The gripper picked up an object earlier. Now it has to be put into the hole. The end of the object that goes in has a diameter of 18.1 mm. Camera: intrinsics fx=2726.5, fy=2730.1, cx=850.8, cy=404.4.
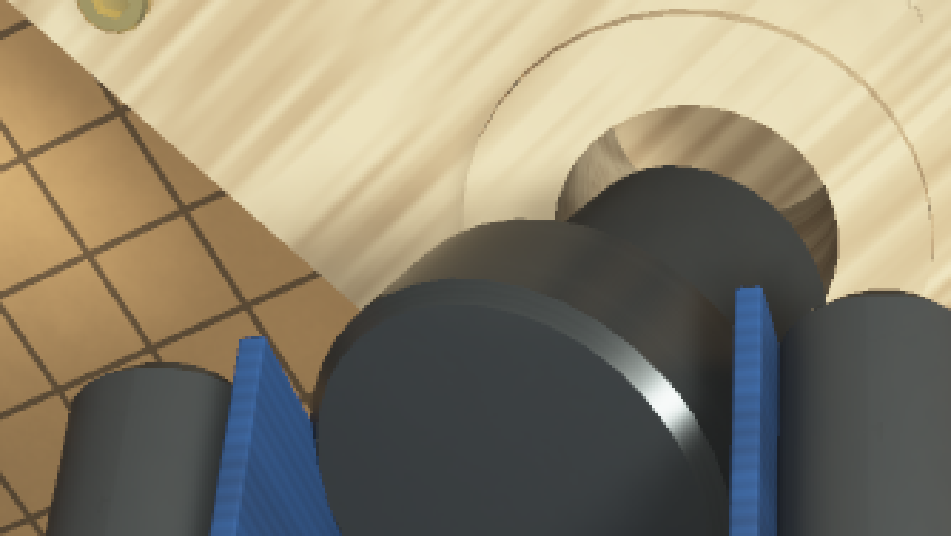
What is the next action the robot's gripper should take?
Tilt the object's back end 16 degrees to the right and 7 degrees toward the viewer, pivoting on its leading end. Move the object 1 mm to the left and 1 mm away from the viewer. Then guide it straight in.
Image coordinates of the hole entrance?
[696, 239]
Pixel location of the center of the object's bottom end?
[698, 293]
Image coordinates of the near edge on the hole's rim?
[729, 111]
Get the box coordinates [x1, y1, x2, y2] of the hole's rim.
[554, 106, 837, 366]
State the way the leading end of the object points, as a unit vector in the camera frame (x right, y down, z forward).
[0.36, -0.47, 0.80]
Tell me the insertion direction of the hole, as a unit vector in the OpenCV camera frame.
[0.06, -0.47, 0.88]
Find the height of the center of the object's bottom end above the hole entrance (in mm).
10 mm
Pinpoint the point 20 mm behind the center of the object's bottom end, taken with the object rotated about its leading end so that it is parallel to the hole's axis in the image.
[657, 454]
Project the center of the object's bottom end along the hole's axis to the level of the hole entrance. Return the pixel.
[714, 228]
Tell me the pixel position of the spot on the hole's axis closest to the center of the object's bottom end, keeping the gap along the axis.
[678, 304]
